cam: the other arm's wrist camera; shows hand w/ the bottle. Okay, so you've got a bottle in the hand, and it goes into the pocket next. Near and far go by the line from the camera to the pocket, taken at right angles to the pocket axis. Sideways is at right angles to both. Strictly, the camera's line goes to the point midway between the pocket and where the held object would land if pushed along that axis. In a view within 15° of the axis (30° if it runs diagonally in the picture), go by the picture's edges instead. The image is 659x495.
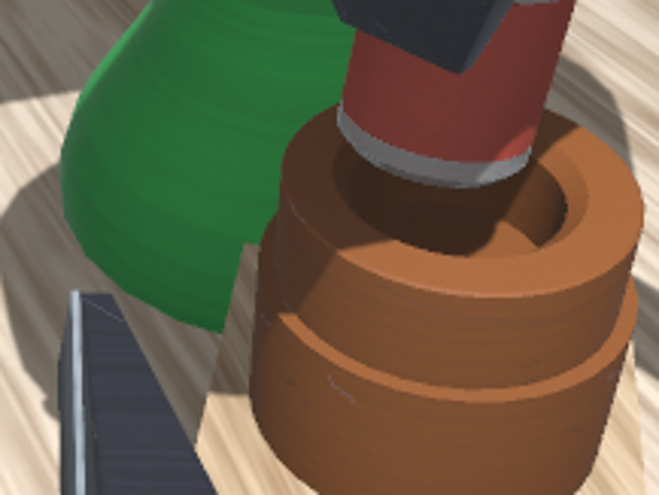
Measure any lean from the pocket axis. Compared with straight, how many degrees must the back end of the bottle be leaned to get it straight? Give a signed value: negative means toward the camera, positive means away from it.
-8.6°

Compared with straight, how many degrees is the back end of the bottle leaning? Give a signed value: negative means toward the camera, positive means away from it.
+8.6°

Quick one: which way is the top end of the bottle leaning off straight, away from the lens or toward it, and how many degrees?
Away from the lens, 8.6°

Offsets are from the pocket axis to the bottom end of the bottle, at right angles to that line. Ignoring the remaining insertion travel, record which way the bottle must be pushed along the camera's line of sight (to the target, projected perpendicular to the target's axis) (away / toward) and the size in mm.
Toward, 3 mm

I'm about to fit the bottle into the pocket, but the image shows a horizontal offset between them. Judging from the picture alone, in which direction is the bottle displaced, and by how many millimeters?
Left, 4 mm.

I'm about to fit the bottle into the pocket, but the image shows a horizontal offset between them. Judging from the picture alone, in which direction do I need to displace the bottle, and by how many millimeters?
Right, 4 mm.

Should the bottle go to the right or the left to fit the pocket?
It should go to the right.

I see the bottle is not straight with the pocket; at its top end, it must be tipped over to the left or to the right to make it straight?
It must be tipped to the left.

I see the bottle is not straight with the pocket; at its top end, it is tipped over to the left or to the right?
It is tipped to the right.
